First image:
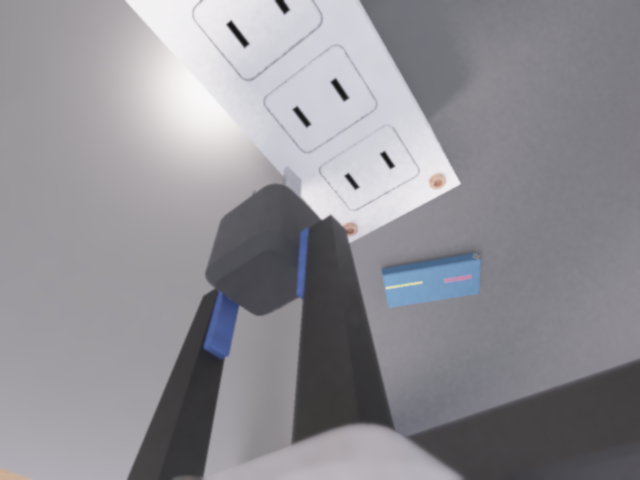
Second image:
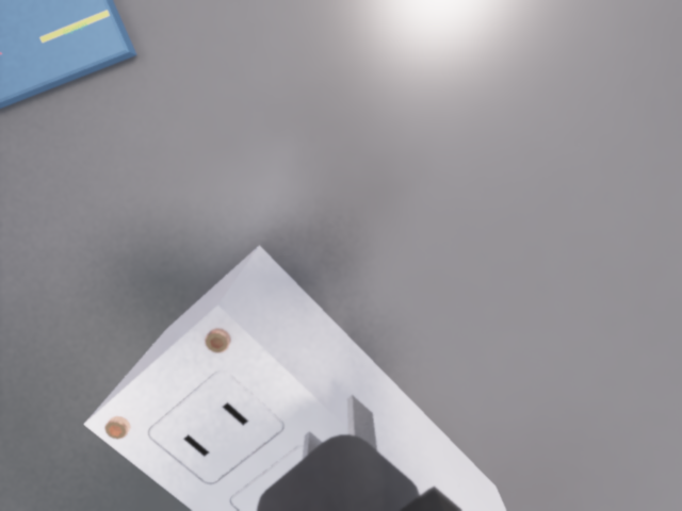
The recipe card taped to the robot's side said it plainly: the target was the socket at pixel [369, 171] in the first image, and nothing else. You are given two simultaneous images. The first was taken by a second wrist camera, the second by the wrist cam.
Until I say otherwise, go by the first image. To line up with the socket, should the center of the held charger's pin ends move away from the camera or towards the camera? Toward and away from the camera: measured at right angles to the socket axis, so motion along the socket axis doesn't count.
towards

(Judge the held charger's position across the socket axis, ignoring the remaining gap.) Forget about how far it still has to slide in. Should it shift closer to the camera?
Yes

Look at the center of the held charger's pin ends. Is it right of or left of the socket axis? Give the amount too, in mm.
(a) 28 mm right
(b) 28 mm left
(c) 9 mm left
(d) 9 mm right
b

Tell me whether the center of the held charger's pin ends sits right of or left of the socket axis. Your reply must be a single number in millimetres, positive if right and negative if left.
-28

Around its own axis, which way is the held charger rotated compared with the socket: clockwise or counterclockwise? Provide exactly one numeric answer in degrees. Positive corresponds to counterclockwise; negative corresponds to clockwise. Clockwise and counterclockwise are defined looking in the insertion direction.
3

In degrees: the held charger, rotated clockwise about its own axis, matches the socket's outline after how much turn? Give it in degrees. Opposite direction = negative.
3
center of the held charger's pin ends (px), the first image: (277, 185)
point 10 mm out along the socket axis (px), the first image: (373, 188)
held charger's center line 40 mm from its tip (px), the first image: (264, 281)
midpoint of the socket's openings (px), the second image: (215, 430)
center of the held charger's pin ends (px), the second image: (338, 422)
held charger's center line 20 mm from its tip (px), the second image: (338, 501)
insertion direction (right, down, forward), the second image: [-0.01, -0.28, 0.96]
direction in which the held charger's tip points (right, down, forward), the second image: [0.00, -0.28, 0.96]
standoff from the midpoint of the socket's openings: 4 mm
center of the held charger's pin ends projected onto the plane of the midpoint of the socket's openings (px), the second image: (338, 410)
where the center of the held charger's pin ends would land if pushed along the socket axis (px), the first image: (278, 177)
